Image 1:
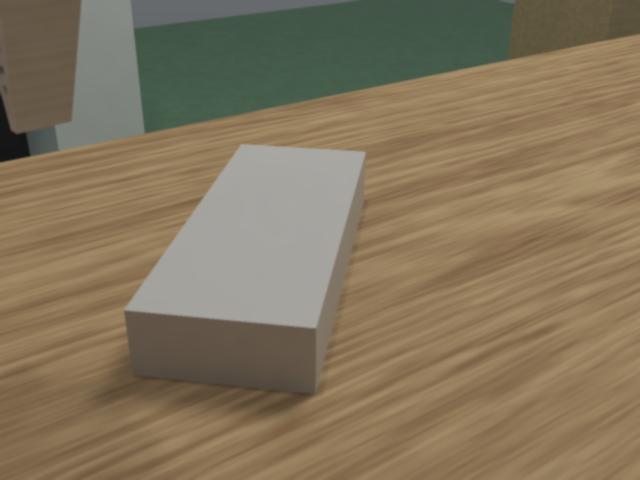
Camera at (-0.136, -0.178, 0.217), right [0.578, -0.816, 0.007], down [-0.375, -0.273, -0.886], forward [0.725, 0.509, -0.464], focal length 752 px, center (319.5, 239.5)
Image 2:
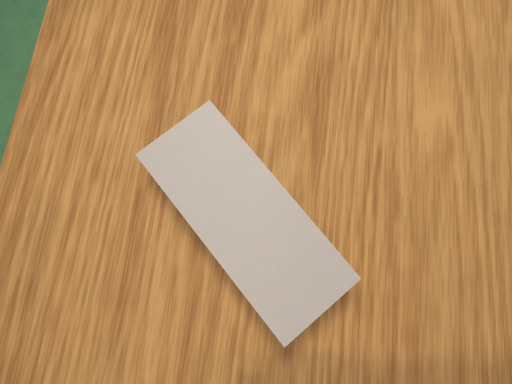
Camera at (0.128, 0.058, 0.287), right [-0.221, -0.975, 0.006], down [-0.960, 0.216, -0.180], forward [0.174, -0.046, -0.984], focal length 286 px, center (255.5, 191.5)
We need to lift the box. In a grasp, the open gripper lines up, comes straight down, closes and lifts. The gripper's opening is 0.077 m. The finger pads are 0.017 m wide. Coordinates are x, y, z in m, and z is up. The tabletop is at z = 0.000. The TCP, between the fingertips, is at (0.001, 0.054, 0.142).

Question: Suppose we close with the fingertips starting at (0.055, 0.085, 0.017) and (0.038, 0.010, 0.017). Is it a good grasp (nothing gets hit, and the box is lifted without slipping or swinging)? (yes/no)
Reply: no
